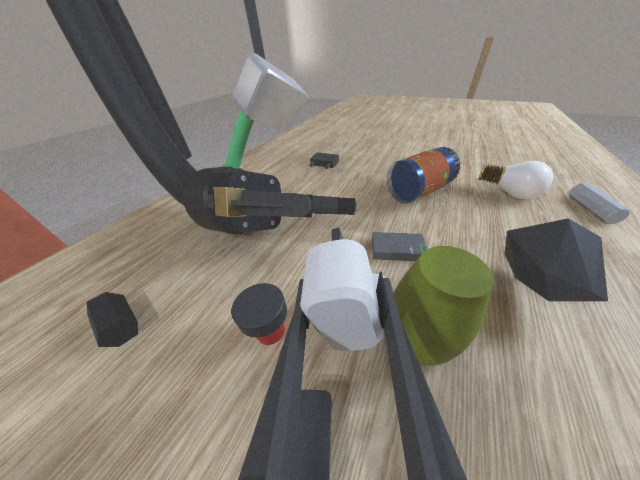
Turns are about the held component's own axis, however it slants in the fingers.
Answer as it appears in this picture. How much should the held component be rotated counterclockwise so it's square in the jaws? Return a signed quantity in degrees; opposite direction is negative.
-15
